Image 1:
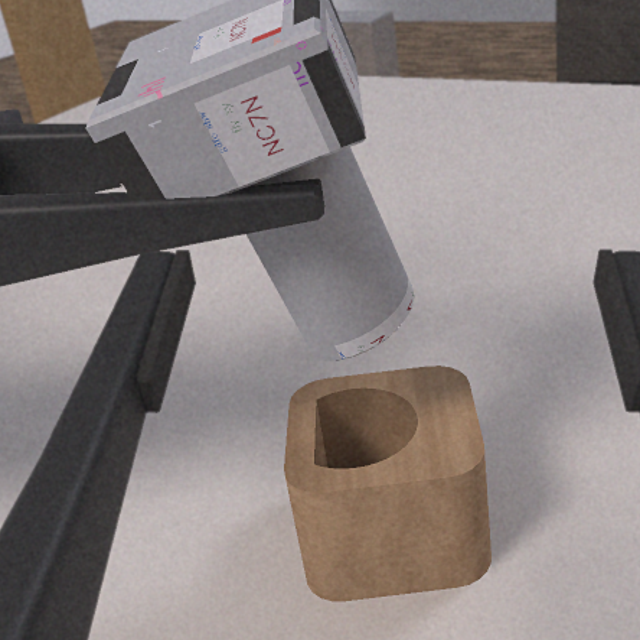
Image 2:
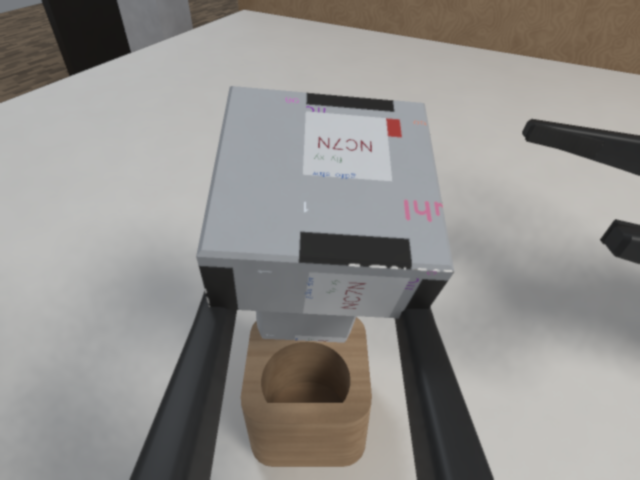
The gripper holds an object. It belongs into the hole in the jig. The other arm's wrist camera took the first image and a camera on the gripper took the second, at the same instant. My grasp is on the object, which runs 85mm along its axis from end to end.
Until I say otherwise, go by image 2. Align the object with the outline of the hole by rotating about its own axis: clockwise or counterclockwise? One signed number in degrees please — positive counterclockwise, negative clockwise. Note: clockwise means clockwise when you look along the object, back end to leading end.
0
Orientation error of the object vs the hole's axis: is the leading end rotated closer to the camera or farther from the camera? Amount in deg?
Farther, 16 degrees
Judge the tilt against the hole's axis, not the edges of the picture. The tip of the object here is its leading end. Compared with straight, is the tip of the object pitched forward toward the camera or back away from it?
The tip is pitched back away from the camera.
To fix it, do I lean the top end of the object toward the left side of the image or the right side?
Left side
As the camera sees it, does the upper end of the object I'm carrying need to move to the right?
No
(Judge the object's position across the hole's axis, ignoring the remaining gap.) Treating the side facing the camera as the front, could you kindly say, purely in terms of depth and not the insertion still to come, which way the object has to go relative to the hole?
Toward the front
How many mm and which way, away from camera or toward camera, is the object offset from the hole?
4.4 mm away from the camera.
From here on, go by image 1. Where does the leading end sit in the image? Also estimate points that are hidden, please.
(352, 317)
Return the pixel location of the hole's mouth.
(353, 425)
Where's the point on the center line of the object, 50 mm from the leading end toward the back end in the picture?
(276, 166)
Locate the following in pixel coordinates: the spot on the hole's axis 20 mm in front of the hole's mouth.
(344, 370)
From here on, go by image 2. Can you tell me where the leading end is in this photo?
(304, 315)
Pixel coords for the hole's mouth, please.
(305, 378)
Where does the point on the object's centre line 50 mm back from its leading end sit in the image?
(315, 246)
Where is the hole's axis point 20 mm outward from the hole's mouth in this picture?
(304, 351)
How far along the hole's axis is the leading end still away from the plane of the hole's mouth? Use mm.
37.3 mm
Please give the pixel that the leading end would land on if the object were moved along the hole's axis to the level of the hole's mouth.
(306, 369)
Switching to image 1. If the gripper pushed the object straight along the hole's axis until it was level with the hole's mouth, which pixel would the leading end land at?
(368, 424)
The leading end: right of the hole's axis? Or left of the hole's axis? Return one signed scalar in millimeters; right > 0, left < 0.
4.4
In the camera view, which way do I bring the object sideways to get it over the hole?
To the left
